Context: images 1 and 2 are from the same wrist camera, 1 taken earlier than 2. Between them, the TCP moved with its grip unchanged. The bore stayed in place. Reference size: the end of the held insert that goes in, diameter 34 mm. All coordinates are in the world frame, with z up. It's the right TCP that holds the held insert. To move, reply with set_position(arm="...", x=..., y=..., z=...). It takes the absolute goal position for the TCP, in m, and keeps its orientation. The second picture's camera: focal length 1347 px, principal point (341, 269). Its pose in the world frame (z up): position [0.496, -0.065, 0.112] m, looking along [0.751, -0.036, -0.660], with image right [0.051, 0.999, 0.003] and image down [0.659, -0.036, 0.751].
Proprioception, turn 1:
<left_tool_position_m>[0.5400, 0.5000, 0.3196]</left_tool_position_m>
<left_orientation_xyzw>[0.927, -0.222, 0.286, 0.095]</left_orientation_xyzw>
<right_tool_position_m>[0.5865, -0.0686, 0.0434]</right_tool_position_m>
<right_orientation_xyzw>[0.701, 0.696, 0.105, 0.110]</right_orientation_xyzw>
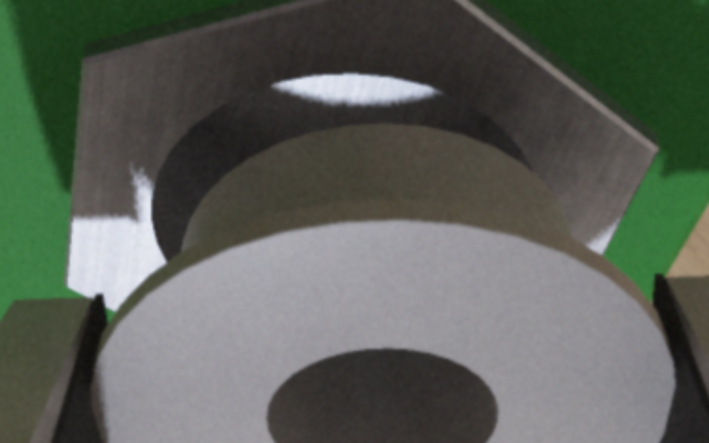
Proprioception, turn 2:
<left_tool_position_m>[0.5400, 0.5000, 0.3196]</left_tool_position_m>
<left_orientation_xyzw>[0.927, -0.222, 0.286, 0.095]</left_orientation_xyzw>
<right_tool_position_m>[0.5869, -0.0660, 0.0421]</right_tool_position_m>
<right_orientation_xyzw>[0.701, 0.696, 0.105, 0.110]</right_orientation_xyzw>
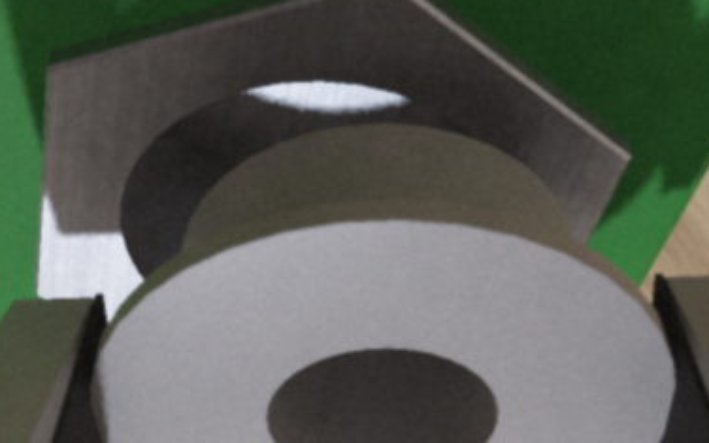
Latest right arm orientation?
[0.701, 0.696, 0.105, 0.110]
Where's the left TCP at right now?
[0.5400, 0.5000, 0.3196]
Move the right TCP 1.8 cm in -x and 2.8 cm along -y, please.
set_position(arm="right", x=0.5689, y=-0.0940, z=0.0421)
